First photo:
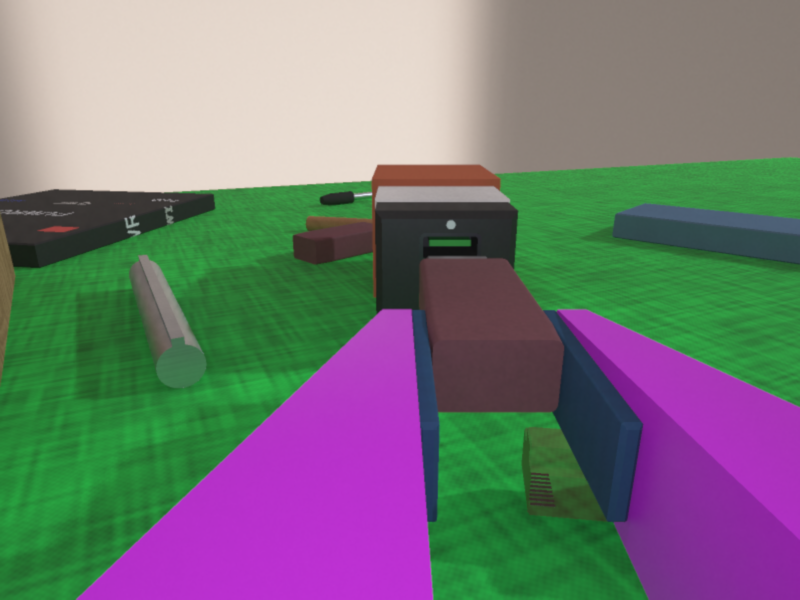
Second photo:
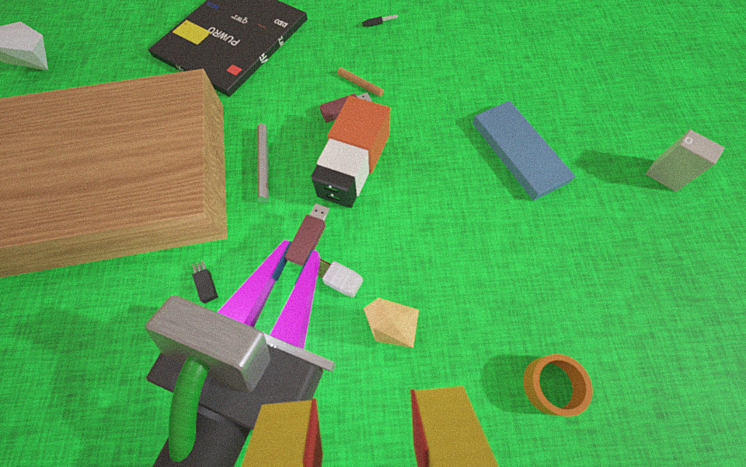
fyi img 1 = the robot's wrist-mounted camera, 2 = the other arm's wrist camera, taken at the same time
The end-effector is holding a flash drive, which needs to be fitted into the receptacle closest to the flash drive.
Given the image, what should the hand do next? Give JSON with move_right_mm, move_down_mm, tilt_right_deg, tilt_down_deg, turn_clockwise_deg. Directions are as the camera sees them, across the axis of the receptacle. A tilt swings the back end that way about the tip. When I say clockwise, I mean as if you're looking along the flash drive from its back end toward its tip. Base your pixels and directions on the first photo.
{"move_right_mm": 0.1, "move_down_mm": 0.0, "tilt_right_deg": 0, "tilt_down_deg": 0, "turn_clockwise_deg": 0}
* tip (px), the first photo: [456, 266]
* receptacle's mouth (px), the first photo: [450, 247]
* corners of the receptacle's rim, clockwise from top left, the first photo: [423, 236], [478, 236], [477, 258], [422, 258]
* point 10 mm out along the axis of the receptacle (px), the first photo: [454, 258]
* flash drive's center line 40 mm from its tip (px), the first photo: [485, 346]
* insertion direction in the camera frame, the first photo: [0.00, -0.33, 0.95]
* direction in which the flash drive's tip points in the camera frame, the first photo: [0.00, -0.33, 0.95]
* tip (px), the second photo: [322, 206]
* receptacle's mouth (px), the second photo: [331, 189]
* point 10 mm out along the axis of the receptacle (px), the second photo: [326, 200]
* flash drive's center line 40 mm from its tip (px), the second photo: [300, 251]
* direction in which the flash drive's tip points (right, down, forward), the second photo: [0.36, -0.85, 0.37]
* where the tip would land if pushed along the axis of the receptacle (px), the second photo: [331, 189]
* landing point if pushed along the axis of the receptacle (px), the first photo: [449, 247]
